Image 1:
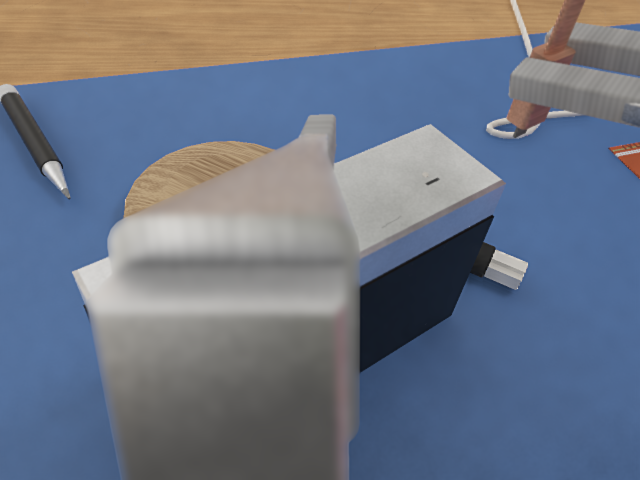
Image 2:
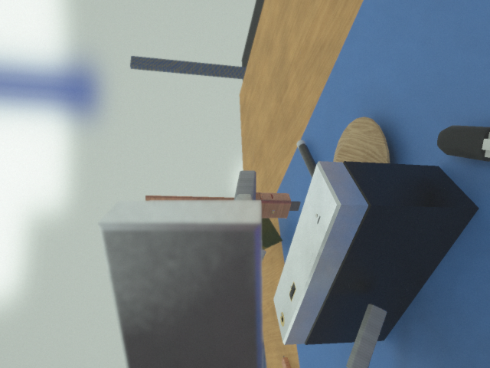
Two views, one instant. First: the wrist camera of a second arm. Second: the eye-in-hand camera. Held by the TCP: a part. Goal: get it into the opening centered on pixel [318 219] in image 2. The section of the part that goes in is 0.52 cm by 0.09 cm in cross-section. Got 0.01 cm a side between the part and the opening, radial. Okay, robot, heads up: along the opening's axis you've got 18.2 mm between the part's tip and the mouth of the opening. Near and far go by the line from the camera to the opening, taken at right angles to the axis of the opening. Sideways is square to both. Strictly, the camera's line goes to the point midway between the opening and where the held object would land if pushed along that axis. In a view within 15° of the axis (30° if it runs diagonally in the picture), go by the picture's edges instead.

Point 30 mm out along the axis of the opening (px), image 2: [263, 218]

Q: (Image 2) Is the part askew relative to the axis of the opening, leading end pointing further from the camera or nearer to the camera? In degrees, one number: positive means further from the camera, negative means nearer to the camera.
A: 0

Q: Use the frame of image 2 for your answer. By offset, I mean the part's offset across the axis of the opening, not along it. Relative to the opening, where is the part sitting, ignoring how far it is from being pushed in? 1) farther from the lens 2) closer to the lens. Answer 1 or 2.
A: 2

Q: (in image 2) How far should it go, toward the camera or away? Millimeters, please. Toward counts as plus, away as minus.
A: -20.7 mm
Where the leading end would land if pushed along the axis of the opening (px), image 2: [336, 207]
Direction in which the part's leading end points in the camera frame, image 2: [0.98, 0.03, 0.19]
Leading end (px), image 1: [519, 134]
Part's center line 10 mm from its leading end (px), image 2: [278, 205]
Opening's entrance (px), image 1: [432, 181]
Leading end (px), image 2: [299, 206]

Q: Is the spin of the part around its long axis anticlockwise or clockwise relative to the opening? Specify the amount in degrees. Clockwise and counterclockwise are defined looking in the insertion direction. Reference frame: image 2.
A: 0 deg

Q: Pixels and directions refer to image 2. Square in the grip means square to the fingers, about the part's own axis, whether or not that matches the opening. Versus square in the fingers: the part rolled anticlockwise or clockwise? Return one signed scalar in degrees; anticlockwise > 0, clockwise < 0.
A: -17
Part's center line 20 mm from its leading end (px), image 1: [544, 73]
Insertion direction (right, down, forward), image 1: [-0.07, 0.67, 0.74]
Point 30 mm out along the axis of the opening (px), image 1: [457, 98]
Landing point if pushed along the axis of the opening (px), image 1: [499, 181]

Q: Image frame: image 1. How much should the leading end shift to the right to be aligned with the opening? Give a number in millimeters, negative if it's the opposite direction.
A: -19.3
